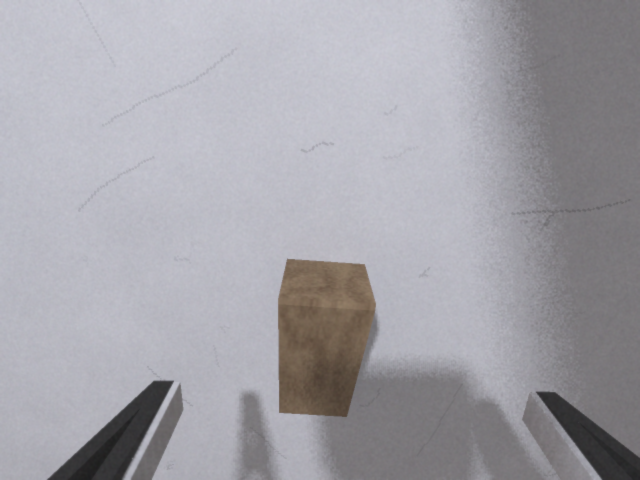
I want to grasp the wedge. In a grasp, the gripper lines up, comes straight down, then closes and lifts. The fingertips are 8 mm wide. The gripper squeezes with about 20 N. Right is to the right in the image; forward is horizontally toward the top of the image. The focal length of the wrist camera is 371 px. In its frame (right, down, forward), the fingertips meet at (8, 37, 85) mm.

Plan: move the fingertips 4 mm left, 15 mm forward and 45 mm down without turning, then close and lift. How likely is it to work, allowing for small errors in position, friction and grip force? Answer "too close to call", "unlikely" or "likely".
too close to call

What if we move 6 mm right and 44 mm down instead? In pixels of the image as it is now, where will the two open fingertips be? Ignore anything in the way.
(246, 301) and (476, 308)
